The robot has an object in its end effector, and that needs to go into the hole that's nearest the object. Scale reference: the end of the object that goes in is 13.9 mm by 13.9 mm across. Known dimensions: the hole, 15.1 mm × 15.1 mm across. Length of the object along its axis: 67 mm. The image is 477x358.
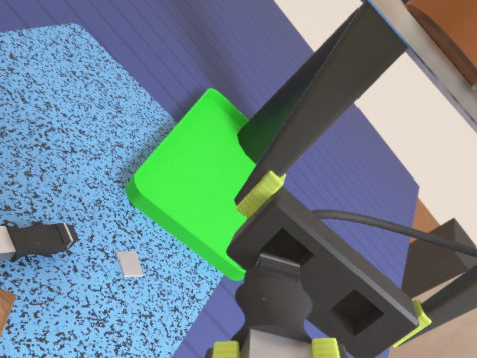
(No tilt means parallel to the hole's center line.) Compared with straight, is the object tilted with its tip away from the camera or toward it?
It's tilted with its tip toward the camera.
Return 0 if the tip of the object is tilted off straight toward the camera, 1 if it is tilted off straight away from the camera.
0
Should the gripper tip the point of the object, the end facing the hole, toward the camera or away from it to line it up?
Away from it
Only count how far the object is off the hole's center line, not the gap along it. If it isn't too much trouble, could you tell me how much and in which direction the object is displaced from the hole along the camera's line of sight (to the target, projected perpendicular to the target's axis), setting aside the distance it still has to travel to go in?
5 mm away from the camera
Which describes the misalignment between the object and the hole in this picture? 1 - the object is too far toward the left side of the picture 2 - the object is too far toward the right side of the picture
1
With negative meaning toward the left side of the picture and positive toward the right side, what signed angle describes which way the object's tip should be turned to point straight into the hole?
+9.2°
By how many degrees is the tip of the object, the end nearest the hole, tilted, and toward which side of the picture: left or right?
9.2° to the left
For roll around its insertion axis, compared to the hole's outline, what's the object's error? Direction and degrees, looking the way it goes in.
Counterclockwise 20.8°
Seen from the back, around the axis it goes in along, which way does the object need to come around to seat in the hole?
Clockwise
